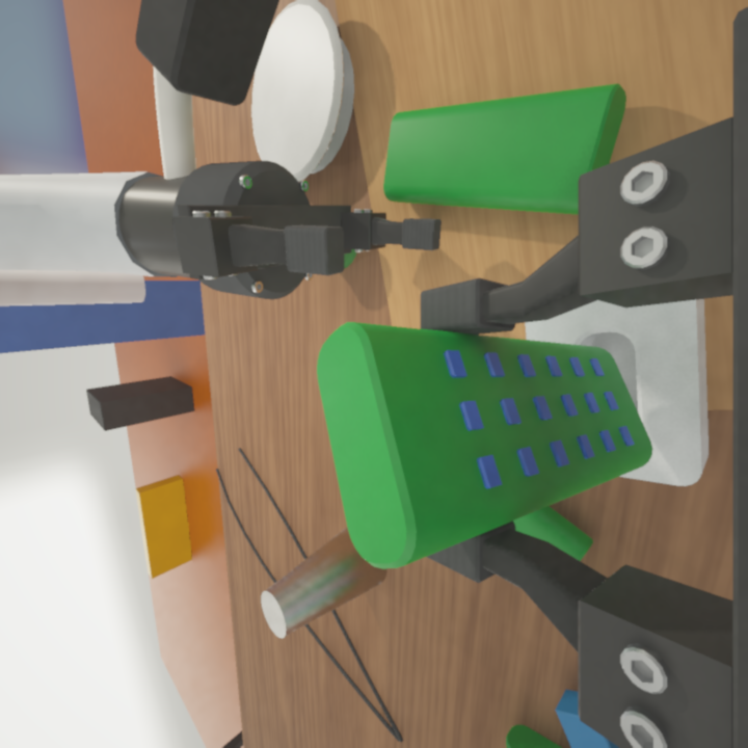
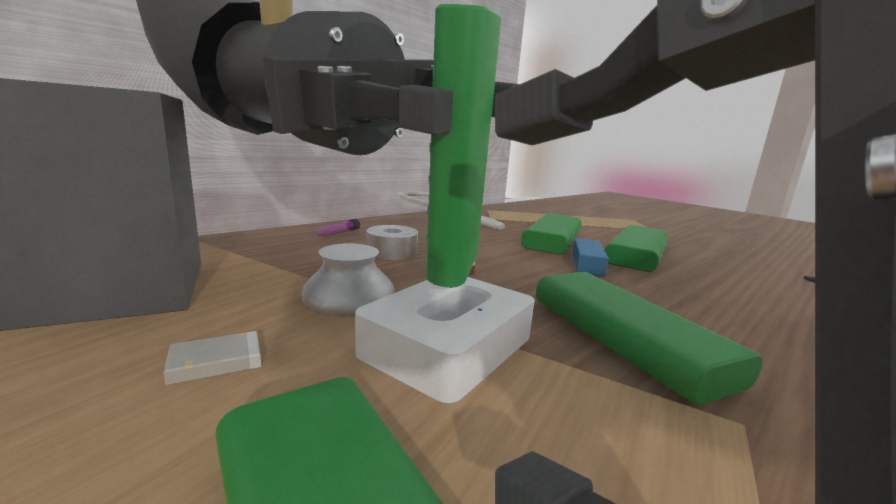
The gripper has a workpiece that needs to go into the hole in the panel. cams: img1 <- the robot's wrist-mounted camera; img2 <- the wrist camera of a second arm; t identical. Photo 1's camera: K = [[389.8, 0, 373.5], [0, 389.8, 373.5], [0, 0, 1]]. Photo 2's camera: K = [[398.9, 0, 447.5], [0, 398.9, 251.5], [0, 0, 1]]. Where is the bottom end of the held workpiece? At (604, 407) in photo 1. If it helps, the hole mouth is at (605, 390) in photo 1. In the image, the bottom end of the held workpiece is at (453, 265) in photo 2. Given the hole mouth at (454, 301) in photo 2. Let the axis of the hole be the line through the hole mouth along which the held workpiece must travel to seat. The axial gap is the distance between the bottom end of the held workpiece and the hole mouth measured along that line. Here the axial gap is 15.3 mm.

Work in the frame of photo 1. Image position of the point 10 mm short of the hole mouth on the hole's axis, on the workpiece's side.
(597, 396)
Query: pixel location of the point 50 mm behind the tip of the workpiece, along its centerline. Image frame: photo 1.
(516, 418)
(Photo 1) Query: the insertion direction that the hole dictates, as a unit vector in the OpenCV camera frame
[0.71, -0.16, 0.69]
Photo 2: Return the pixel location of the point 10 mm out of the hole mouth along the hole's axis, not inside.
(456, 279)
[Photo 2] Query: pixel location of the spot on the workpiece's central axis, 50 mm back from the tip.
(461, 151)
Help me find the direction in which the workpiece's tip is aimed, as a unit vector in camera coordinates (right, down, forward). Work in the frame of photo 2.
[-0.06, 0.89, 0.46]
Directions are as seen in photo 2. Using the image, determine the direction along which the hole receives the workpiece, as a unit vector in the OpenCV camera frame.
[-0.07, 0.96, 0.28]
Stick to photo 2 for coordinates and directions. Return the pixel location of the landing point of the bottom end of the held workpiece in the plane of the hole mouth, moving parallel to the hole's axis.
(450, 297)
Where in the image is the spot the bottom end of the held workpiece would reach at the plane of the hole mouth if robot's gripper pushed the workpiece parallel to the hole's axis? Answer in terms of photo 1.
(618, 397)
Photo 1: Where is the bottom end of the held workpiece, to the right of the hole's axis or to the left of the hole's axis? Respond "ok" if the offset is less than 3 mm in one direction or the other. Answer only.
right
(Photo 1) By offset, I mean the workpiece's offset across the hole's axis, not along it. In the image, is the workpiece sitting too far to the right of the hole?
Yes
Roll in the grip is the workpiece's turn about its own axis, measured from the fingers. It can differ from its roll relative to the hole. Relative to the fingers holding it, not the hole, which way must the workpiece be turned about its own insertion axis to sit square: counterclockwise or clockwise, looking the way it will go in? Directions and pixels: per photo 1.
Clockwise
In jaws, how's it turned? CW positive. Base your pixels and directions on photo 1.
-22°
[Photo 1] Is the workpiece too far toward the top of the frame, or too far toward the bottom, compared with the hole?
Too far toward the bottom
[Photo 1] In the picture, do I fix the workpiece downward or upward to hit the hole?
Fix it upward in the picture.
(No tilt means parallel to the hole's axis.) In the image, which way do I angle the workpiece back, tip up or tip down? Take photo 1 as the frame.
Tip up
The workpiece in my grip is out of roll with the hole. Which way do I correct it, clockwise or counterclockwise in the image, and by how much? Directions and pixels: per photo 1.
Clockwise, by 22°.
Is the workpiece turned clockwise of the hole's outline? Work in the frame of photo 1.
No.
